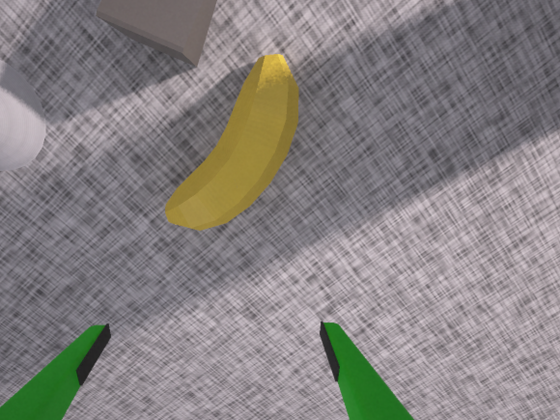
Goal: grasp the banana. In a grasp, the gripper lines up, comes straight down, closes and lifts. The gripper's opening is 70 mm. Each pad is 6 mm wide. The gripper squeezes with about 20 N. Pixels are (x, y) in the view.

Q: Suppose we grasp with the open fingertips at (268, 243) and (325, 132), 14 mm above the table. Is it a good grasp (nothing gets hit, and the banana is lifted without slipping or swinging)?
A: No
